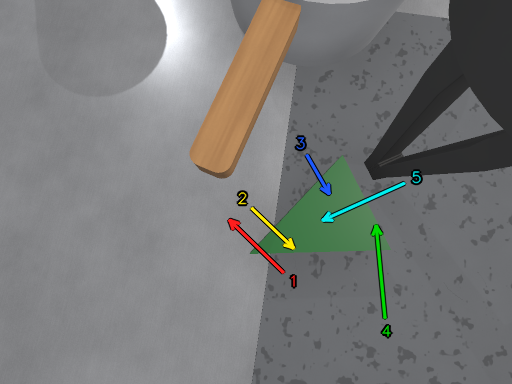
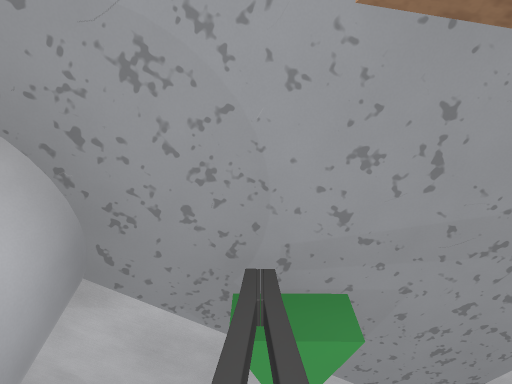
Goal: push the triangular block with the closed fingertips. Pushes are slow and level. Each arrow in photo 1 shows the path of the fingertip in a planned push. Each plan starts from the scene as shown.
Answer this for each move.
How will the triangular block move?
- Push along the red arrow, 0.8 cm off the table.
It slides, and turns clockwise by about 25° (seen from above).
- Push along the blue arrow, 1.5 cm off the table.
It slides, and turns clockwise by about 25° (seen from above).
